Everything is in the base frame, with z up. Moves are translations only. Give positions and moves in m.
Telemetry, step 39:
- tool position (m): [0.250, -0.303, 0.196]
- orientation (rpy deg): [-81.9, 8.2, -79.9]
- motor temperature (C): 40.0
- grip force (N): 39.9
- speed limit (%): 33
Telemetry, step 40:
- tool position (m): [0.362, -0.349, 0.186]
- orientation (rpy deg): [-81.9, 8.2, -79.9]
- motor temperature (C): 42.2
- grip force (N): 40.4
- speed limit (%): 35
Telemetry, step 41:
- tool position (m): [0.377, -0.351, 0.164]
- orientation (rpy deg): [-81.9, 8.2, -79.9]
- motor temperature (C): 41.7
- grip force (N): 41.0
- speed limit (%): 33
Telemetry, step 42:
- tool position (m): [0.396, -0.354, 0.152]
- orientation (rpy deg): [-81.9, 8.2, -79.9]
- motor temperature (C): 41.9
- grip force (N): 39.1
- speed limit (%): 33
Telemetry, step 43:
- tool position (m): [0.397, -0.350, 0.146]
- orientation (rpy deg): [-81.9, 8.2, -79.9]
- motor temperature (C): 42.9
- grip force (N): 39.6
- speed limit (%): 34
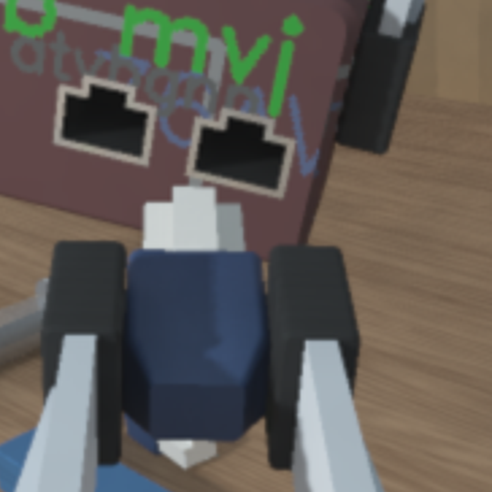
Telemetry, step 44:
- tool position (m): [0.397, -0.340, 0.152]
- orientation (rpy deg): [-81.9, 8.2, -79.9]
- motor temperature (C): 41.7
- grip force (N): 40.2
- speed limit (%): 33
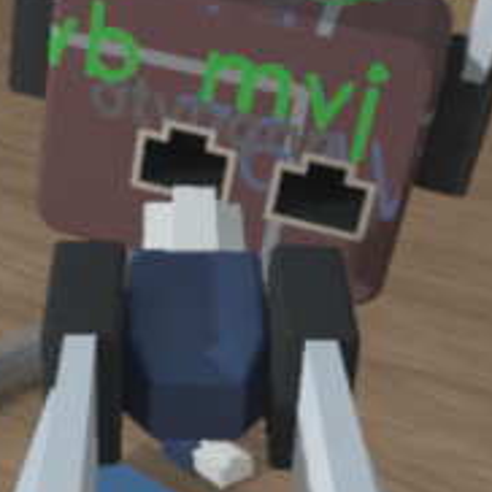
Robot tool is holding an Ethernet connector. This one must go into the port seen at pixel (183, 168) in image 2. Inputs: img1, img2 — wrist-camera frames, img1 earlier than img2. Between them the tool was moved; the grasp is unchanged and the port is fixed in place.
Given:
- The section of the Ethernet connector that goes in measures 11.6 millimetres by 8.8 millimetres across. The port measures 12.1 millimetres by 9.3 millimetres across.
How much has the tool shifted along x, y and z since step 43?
[0.000, 0.010, 0.006]
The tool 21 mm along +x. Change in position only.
[0.021, 0.000, 0.000]
